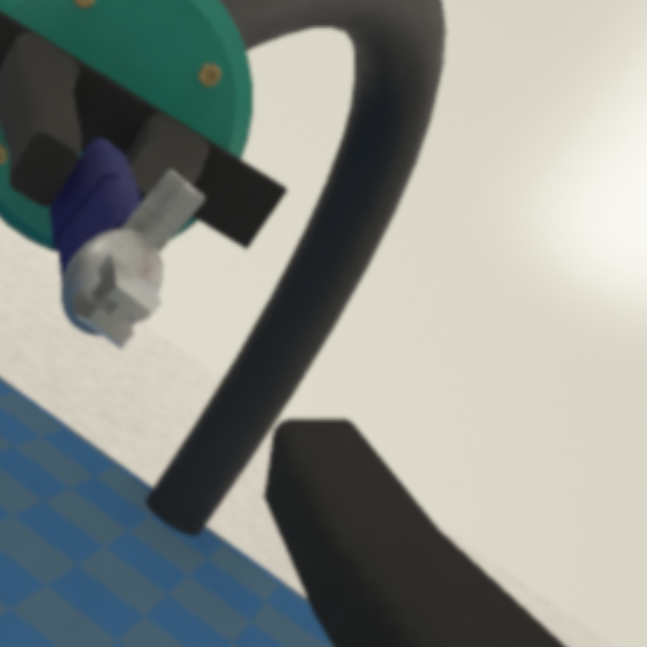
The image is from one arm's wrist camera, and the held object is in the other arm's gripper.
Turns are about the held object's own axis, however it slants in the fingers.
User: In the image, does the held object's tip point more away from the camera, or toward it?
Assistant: Toward
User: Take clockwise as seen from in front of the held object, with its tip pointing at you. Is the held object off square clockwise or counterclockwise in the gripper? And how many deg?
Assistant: Clockwise, 8 degrees
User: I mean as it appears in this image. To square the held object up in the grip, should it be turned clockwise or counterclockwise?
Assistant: Counterclockwise
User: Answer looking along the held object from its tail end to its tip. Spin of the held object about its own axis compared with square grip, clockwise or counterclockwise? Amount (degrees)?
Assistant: Counterclockwise, 8 degrees
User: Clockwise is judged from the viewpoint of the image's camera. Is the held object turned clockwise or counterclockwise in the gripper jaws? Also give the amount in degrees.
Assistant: Clockwise, 8 degrees
